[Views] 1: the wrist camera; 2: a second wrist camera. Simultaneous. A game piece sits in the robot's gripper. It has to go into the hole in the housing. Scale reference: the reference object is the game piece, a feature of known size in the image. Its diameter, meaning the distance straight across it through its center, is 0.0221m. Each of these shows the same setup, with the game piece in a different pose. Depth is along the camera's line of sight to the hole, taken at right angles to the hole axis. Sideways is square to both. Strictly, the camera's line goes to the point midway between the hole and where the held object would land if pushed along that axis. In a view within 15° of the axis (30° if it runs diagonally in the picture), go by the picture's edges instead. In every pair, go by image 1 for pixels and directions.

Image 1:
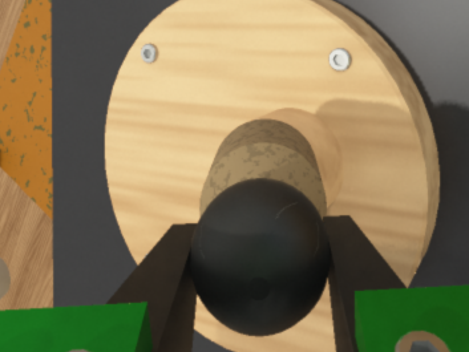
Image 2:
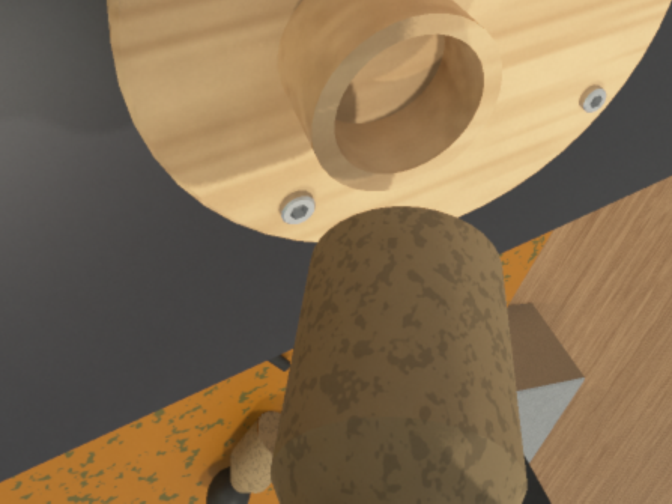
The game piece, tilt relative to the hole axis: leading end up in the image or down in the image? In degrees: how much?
Up, 14°
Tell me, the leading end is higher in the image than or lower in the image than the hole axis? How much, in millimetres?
Higher, 2 mm

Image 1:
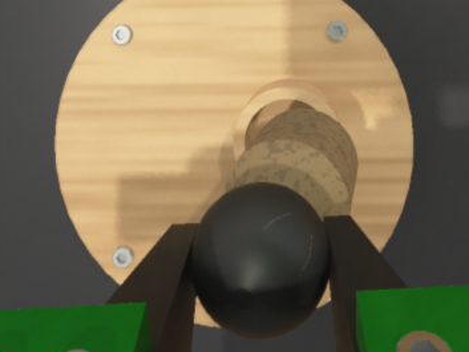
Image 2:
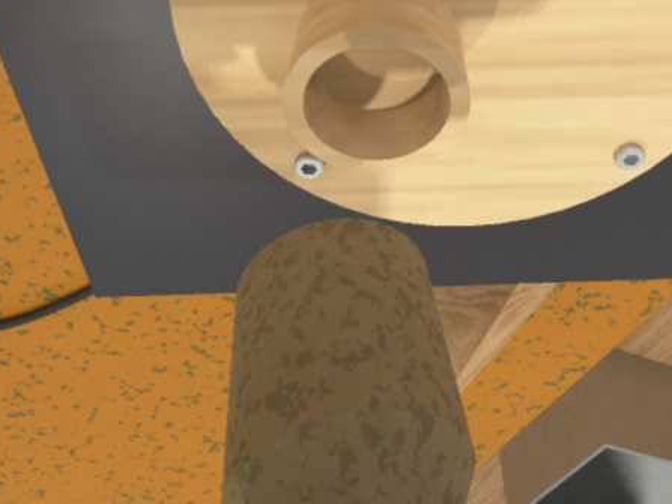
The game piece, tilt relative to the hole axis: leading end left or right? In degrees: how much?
Right, 9°
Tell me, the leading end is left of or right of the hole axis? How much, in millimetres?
Right, 5 mm
